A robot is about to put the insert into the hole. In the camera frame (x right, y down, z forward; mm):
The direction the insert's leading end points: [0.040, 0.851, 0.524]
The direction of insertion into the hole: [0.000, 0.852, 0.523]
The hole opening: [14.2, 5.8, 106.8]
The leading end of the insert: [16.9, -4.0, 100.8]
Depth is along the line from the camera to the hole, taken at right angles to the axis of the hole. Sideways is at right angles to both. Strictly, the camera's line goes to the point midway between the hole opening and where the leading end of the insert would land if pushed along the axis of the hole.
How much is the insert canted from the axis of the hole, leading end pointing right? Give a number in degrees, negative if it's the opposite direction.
+2
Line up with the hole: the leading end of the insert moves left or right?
Left
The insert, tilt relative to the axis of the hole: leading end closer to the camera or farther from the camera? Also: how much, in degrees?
0°
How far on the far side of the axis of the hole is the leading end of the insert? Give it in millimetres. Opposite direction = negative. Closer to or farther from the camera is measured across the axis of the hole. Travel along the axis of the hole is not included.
+0.5
